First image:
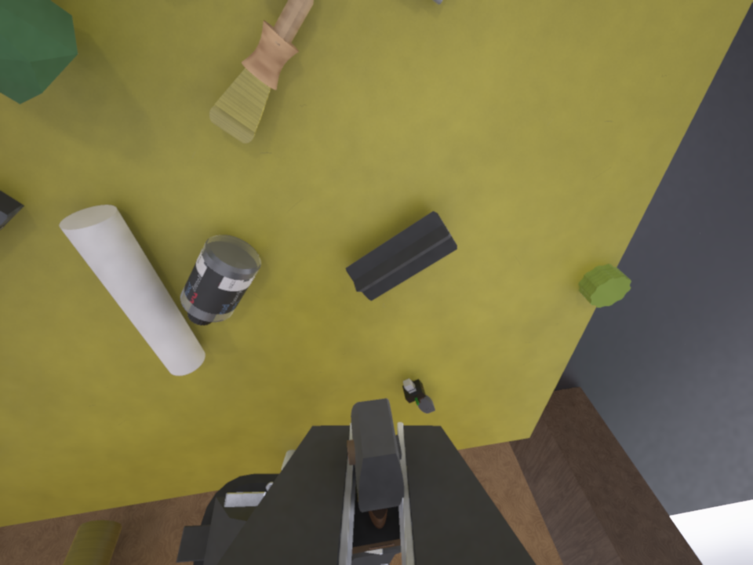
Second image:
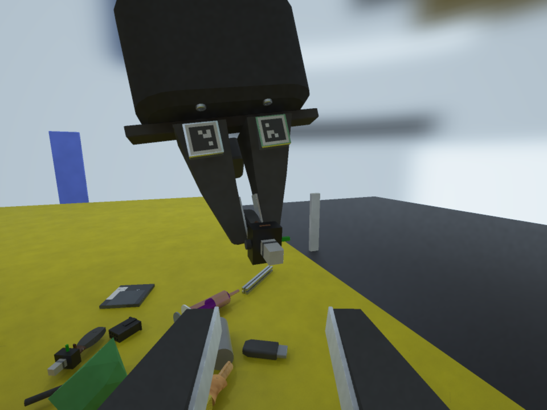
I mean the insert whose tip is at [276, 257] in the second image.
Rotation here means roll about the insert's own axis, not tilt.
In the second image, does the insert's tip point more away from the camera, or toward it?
toward
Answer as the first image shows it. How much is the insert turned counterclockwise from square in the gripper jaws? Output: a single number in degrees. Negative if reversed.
8.2
